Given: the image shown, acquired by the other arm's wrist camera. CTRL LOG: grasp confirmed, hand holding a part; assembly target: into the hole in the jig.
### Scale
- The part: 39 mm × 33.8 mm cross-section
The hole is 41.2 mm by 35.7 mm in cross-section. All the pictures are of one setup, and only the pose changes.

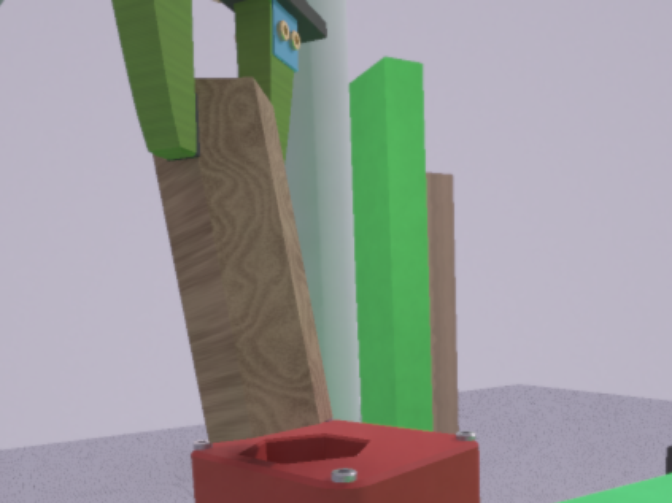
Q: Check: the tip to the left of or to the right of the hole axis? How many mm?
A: Left, 10 mm
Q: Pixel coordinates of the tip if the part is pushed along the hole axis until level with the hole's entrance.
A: [274, 454]
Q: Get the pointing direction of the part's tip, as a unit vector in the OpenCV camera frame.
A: [0.19, 0.98, 0.02]

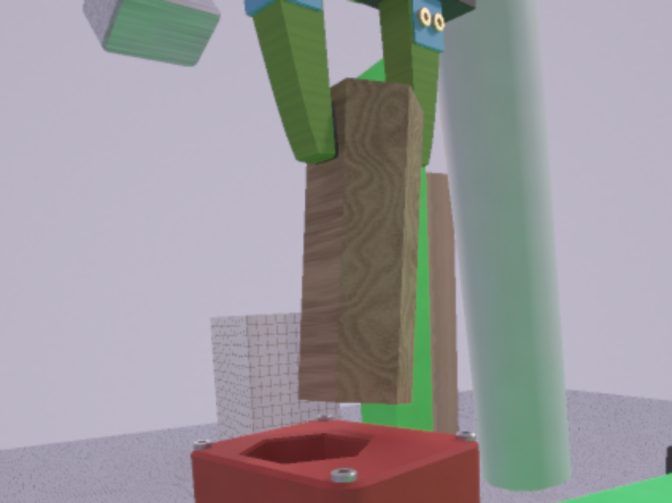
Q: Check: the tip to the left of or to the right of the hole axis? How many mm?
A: Right, 17 mm
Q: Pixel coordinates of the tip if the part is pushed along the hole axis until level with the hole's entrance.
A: [357, 436]
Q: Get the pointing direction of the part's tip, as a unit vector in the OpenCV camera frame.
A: [-0.04, 1.00, 0.02]

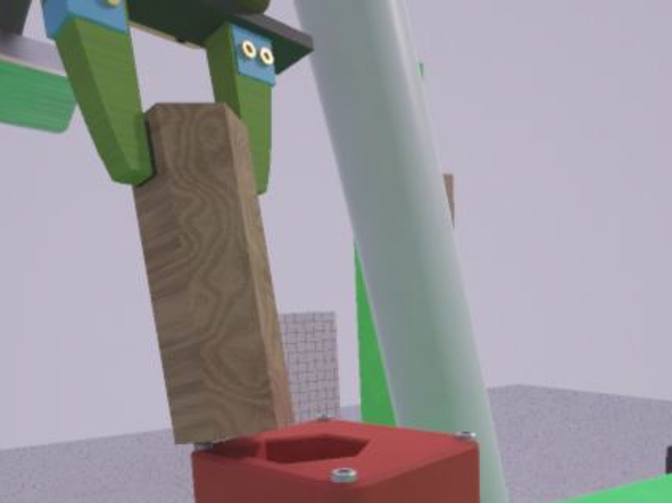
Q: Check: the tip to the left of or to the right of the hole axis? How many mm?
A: Left, 22 mm
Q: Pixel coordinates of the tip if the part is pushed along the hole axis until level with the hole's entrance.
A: [238, 448]
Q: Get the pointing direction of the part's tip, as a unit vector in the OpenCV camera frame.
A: [0.16, 0.99, 0.02]

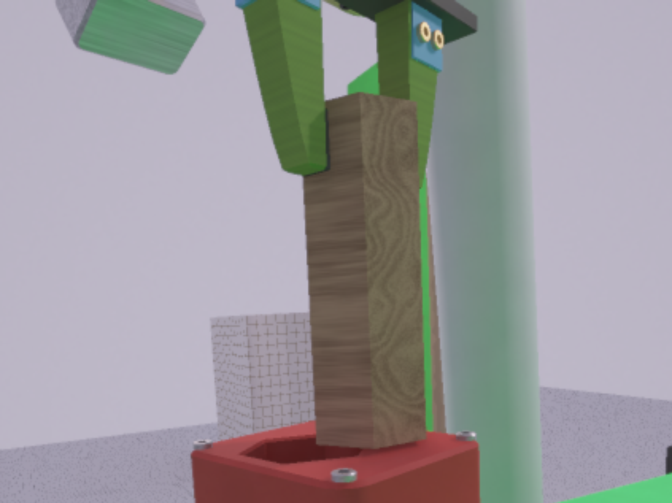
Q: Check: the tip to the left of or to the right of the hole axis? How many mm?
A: Right, 20 mm
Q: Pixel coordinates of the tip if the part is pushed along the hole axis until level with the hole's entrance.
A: [369, 441]
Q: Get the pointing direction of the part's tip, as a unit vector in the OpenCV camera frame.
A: [0.05, 0.99, 0.13]

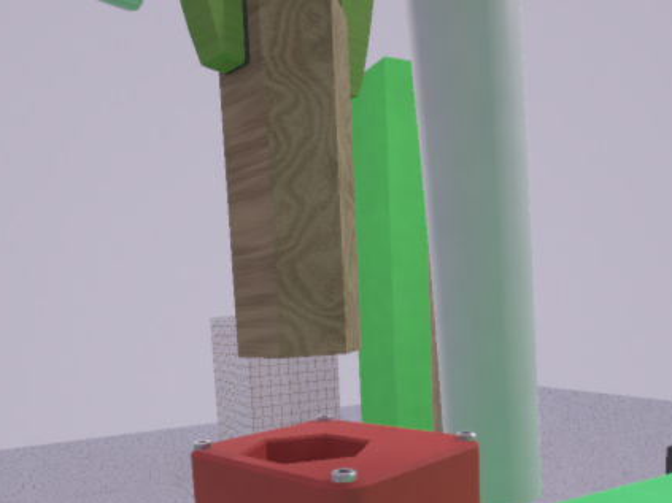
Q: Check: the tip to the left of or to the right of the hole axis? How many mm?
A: 0 mm
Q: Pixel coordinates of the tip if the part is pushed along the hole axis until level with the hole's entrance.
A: [306, 447]
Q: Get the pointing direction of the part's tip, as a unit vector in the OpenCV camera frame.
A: [0.05, 0.99, 0.13]

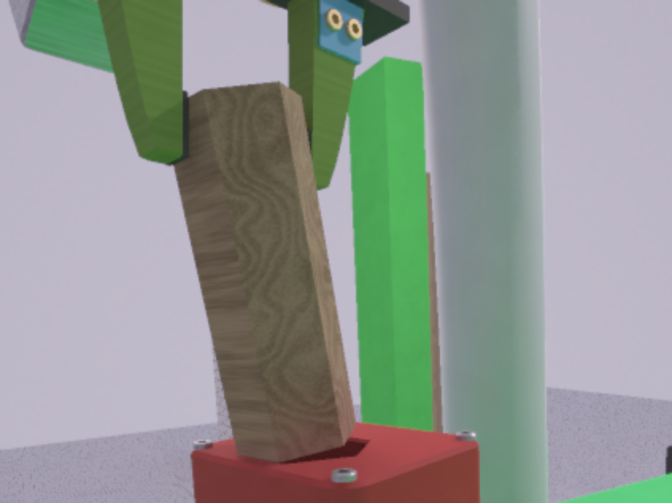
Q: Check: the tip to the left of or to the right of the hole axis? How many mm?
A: Left, 2 mm
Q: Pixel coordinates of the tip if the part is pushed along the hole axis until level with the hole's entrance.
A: [298, 448]
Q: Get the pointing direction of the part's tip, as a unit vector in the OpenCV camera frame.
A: [0.17, 0.96, 0.23]
